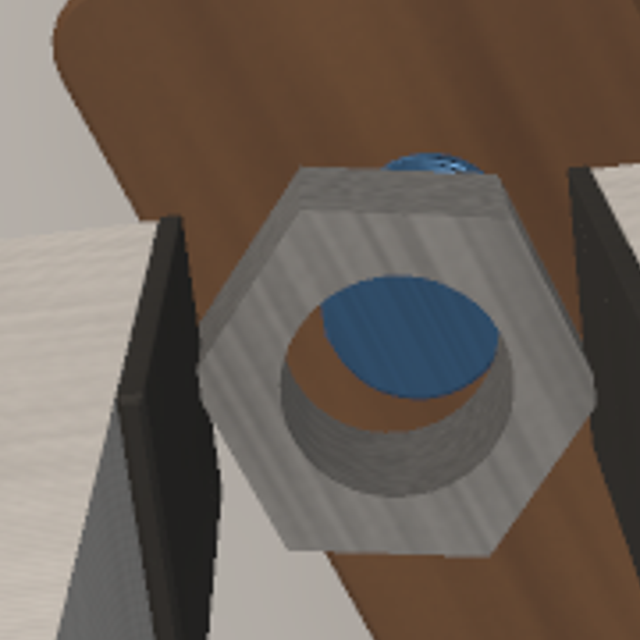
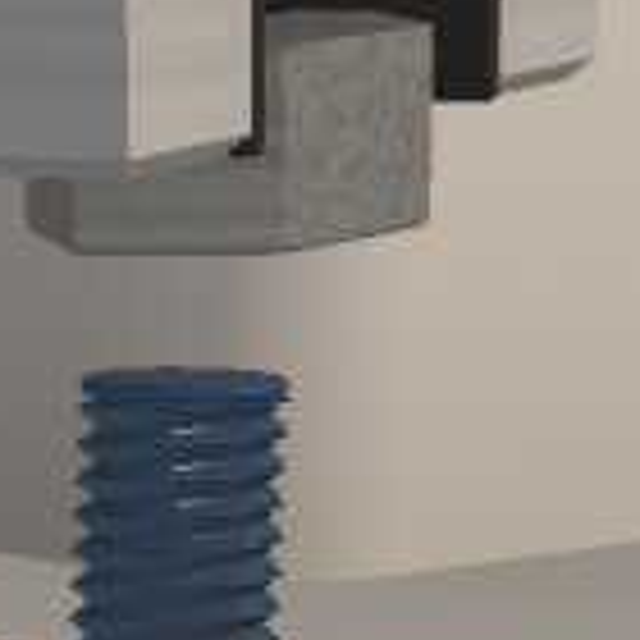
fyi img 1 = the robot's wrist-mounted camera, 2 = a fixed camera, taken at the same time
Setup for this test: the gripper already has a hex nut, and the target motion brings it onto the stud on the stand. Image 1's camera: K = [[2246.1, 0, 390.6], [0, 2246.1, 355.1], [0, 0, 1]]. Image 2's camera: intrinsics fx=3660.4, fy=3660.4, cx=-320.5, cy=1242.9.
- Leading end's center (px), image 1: (390, 330)
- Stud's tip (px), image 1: (416, 312)
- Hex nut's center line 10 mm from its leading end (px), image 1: (397, 387)
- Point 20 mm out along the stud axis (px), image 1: (397, 426)
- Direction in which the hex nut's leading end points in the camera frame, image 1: [-0.04, -0.31, 0.95]
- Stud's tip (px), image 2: (184, 376)
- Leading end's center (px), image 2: (224, 229)
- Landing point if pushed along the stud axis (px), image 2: (217, 376)
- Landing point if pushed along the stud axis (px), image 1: (398, 291)

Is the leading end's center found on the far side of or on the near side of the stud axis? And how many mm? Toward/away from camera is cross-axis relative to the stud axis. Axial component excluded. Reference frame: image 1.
Near side, 1.1 mm

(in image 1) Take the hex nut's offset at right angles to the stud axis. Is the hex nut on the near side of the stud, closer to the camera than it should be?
Yes

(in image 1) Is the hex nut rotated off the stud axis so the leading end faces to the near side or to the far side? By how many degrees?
Far side, 1 deg

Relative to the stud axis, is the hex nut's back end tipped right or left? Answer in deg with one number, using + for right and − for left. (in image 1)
+5

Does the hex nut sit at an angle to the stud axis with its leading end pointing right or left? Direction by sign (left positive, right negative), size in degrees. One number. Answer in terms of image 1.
+5

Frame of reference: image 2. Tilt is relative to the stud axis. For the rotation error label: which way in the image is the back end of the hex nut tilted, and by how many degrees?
Left, 3°

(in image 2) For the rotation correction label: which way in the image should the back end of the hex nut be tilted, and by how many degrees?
Right, 3°
